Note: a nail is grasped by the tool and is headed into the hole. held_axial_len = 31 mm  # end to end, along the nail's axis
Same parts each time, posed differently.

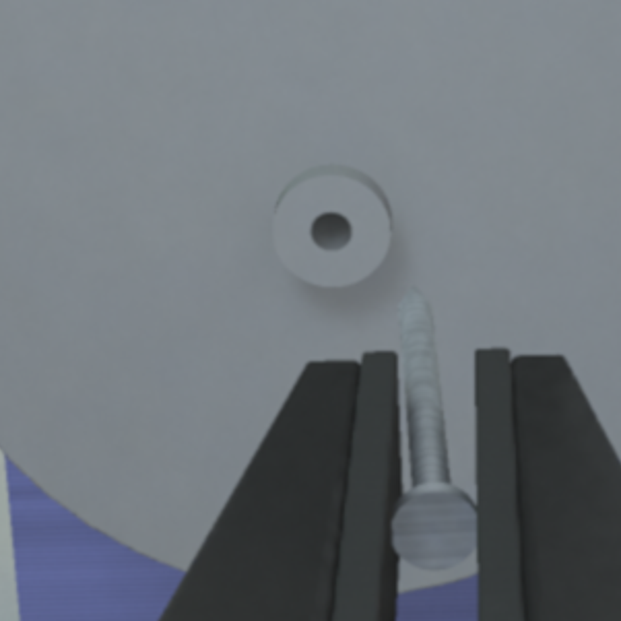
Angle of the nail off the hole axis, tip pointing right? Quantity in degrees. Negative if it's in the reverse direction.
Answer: -4
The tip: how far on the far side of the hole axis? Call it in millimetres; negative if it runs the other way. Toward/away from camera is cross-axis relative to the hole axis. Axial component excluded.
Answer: 0.2
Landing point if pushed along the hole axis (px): (416, 243)

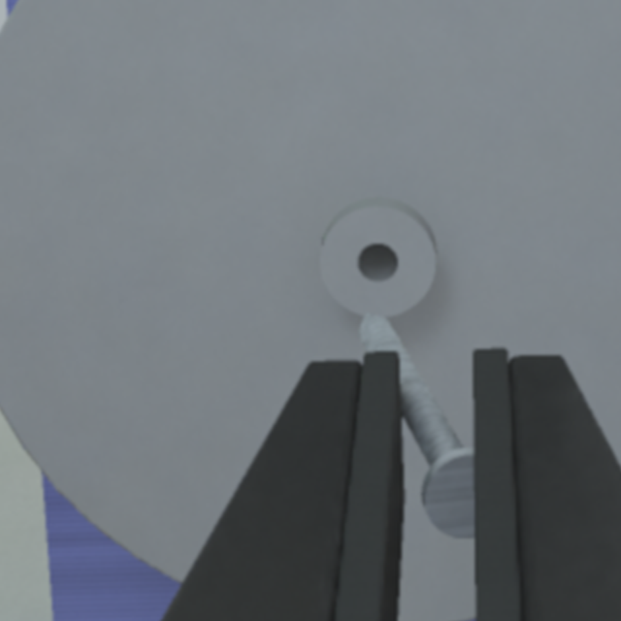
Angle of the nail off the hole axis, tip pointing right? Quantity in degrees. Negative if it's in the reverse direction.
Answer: -13
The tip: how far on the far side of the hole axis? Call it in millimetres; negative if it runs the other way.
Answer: 0.1
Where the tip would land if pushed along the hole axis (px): (373, 263)

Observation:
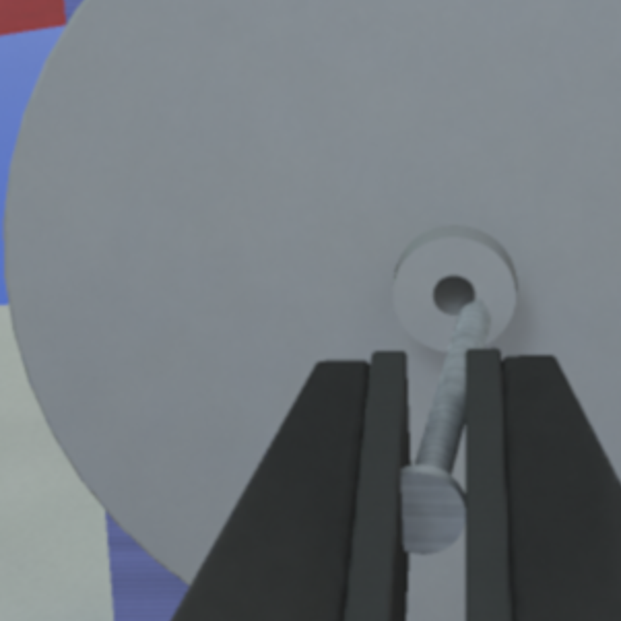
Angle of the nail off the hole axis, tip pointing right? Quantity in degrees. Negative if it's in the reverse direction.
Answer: 4
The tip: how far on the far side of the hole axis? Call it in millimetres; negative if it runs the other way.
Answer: -0.5
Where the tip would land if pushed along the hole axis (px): (480, 290)

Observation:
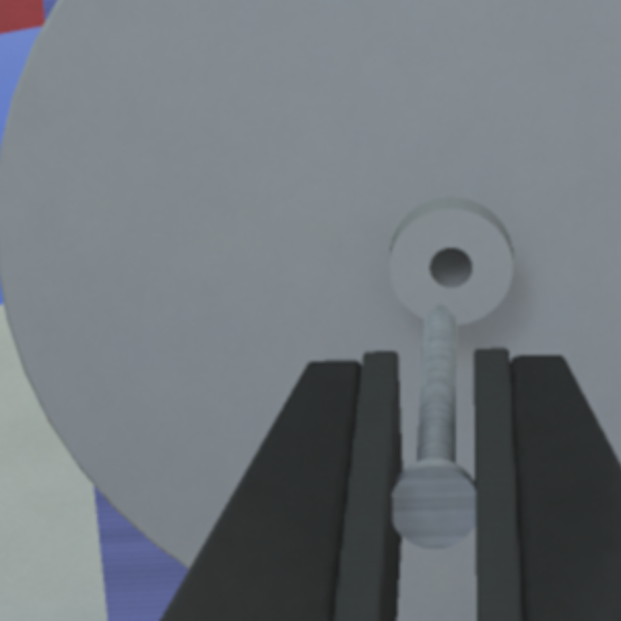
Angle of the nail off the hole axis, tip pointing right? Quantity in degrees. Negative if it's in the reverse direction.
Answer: 0
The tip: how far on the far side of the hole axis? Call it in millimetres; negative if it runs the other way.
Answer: 2.1
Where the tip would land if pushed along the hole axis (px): (441, 296)

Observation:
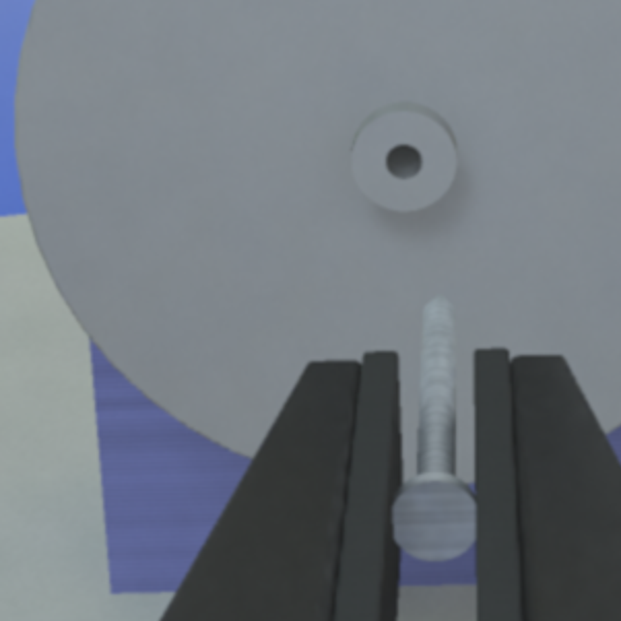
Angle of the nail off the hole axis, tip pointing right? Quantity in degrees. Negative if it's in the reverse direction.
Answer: 0
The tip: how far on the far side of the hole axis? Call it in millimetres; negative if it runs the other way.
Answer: -0.4
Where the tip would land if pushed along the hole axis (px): (443, 159)

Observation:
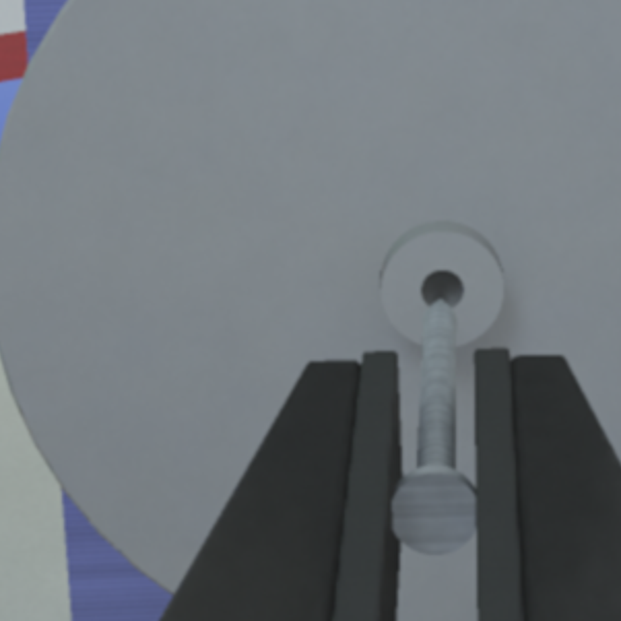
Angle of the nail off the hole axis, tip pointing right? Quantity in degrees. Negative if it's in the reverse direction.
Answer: 2
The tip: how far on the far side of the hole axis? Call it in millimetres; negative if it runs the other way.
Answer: -0.1
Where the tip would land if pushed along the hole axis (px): (439, 289)
